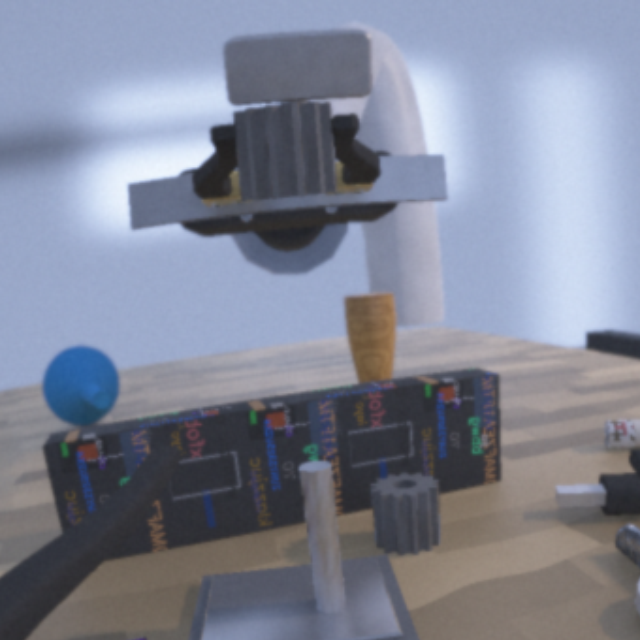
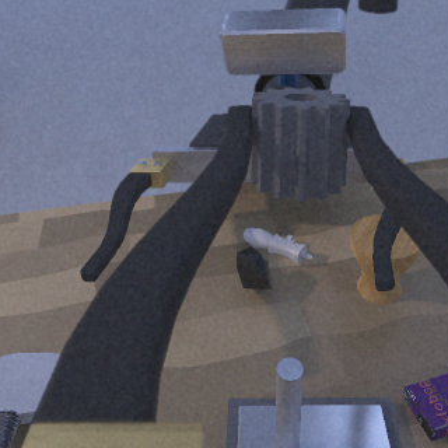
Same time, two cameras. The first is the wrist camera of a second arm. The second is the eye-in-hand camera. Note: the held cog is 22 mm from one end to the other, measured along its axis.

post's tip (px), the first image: (315, 466)
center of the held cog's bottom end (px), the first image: (289, 195)
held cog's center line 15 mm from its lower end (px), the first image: (284, 134)
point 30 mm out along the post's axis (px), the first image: (303, 349)
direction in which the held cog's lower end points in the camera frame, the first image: [0.06, 0.89, 0.46]
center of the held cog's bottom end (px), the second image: (298, 181)
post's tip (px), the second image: (289, 368)
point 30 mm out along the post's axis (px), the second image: (292, 294)
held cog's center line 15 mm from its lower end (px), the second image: (300, 124)
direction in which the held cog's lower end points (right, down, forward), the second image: [-0.02, 0.97, 0.24]
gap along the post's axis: 68.4 mm
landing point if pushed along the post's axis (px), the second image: (290, 373)
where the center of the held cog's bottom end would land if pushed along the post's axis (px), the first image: (314, 464)
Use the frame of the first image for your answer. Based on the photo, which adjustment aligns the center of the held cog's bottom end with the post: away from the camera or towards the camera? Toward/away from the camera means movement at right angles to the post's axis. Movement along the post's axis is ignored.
towards
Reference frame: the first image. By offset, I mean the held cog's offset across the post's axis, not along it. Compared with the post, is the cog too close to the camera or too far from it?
Too far
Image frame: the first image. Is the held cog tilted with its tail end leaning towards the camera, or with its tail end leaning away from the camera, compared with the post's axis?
towards
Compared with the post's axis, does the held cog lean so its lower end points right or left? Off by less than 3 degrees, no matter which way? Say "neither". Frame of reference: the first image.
neither
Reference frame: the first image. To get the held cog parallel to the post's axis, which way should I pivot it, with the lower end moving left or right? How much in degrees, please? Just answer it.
1 degree left
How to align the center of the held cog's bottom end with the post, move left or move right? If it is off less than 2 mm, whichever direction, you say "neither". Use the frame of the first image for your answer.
neither
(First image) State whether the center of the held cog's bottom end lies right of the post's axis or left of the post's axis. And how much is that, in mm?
0.2 mm left
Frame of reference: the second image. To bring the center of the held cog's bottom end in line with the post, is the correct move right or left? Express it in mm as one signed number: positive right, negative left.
-0.3
